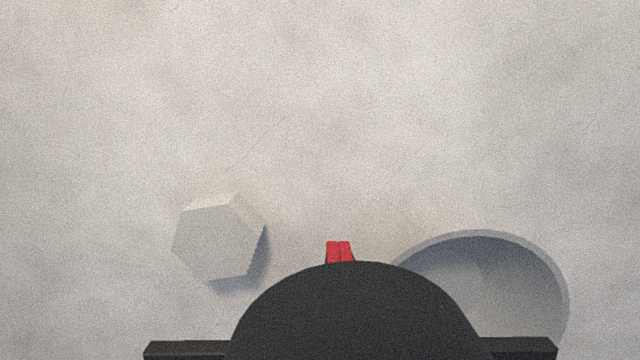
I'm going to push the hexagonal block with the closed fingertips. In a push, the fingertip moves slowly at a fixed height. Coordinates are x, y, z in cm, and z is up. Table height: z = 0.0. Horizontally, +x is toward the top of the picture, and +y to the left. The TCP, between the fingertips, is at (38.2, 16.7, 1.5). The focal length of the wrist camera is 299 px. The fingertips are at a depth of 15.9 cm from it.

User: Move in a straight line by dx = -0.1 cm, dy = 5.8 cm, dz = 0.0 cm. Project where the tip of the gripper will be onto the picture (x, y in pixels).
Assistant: (228, 260)

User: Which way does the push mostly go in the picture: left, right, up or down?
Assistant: left

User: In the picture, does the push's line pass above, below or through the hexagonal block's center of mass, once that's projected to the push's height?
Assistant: Below it

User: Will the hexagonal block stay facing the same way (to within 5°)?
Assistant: No
